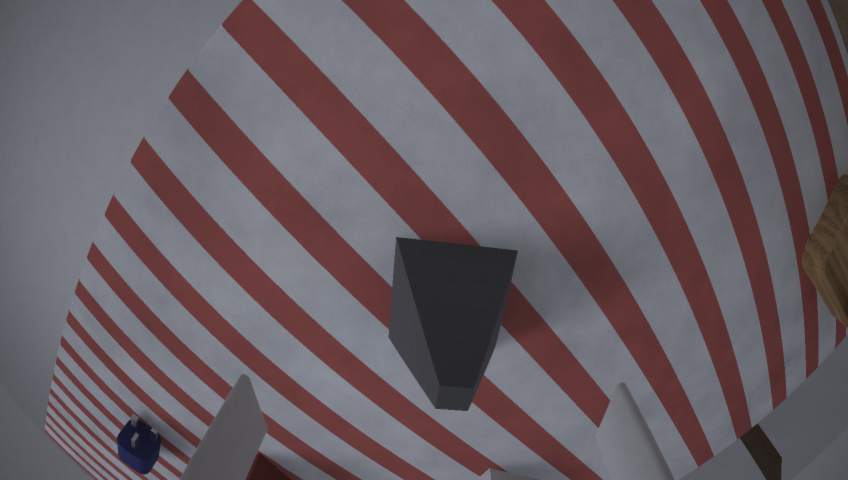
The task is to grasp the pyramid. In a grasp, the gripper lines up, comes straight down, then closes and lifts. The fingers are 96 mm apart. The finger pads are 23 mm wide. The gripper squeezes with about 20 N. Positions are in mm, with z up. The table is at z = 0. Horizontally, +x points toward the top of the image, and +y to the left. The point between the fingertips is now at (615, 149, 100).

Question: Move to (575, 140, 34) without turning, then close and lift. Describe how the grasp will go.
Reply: It's held firmly, and lifts cleanly.

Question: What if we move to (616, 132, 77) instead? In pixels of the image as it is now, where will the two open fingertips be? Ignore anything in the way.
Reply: (334, 355) and (627, 353)

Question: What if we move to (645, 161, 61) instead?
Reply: (254, 250) and (550, 256)
